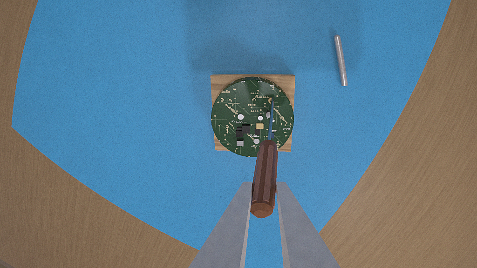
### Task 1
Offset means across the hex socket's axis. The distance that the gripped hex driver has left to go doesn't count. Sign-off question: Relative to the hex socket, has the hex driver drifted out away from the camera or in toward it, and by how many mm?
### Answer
In toward the camera, 3.9 mm
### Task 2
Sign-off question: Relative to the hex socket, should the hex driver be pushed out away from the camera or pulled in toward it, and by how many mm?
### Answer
Out away from the camera, 3.9 mm
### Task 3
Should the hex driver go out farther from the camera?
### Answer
Yes
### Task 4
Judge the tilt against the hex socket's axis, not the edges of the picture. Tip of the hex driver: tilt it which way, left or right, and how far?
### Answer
6° to the left
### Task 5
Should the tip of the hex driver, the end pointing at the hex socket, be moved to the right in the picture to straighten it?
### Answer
No
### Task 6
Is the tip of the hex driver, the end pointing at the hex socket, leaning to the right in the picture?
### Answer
Yes
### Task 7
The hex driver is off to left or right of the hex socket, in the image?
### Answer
Right
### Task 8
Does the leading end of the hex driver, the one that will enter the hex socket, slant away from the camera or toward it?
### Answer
toward
